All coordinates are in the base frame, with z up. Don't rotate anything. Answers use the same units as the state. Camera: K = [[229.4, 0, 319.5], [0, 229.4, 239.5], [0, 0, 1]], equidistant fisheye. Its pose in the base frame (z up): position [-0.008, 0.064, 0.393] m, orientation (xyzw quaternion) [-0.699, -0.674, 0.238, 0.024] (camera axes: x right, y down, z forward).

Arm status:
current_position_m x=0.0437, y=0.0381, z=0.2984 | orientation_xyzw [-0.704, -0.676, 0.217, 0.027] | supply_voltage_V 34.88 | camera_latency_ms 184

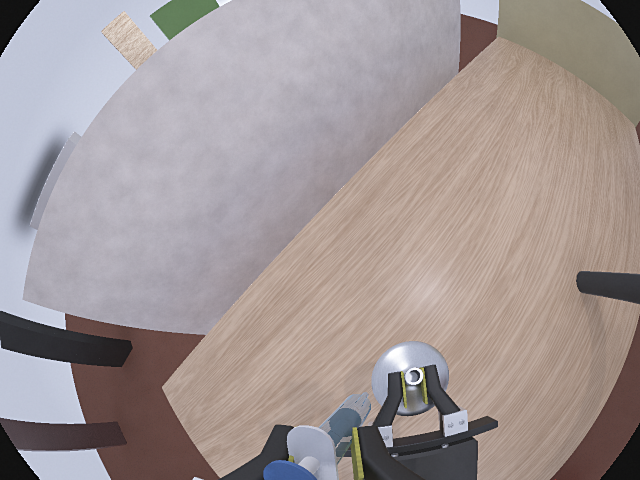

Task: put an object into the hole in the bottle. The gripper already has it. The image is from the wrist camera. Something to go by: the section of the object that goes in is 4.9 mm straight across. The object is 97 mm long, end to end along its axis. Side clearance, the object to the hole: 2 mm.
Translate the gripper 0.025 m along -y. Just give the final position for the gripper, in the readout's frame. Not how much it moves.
x=0.0437, y=0.0131, z=0.2984
